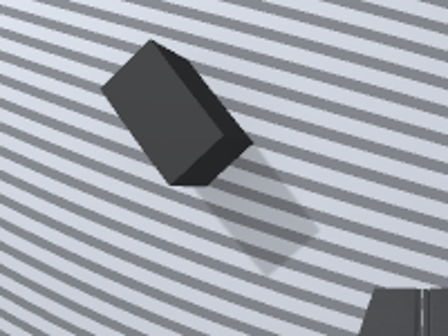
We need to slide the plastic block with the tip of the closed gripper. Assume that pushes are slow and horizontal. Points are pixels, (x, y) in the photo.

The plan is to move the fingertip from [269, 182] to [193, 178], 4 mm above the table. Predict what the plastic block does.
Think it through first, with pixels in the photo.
In the photo, it goes mostly left.
The center of mass is at [178, 116]. Projected to the push's height, it's at [192, 121].
The push's line passes below the center of mass.
Pushing left, below the center of mass, turns it clockwise.
Answer: It slides, and turns clockwise by about 30° (seen from above).
